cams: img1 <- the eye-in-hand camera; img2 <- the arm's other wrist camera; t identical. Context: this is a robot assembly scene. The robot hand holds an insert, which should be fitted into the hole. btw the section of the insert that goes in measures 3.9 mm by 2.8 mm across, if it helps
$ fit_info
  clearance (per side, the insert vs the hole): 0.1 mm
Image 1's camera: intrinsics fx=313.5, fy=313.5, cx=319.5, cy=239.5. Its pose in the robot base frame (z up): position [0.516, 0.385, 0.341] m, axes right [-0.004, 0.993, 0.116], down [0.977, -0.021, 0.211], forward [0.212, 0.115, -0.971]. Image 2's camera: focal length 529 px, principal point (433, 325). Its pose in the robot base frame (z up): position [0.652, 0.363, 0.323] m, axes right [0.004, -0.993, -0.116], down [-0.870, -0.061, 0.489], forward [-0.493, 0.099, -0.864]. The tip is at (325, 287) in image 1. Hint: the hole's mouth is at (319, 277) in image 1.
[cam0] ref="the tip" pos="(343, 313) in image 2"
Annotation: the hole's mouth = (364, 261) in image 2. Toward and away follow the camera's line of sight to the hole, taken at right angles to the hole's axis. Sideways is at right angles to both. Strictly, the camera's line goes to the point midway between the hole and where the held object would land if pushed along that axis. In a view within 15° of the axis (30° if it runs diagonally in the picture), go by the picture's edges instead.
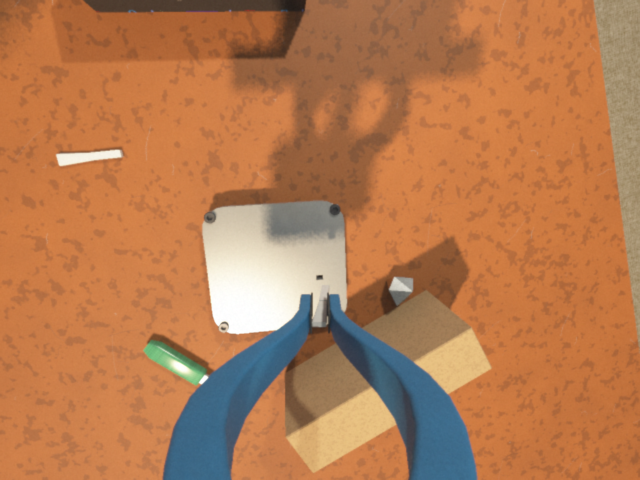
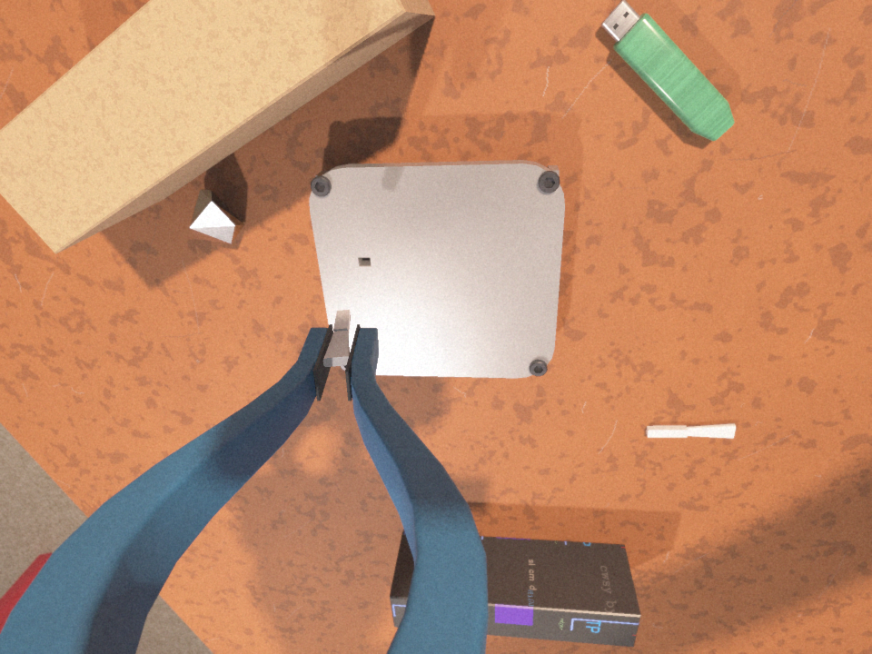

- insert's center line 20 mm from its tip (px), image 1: (322, 307)
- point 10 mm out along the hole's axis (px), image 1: (321, 283)
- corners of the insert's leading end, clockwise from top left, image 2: (336, 310), (349, 309), (350, 317), (338, 318)
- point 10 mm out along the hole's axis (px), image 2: (357, 273)
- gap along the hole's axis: 29.6 mm
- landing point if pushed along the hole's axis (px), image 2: (365, 274)
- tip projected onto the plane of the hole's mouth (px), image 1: (319, 270)

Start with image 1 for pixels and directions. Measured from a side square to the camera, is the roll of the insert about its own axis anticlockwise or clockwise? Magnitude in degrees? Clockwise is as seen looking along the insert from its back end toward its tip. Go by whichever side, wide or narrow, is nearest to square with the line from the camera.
Hard to tell from this view: somewhere between 10 deg clockwise and 31 deg anticlockwise. A closer look or another angle would help.

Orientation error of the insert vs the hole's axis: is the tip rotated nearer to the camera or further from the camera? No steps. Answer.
nearer

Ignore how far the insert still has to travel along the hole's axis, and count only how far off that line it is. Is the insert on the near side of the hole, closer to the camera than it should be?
Yes

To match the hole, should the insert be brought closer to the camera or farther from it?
Farther

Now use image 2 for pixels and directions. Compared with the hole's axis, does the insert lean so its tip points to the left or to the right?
left
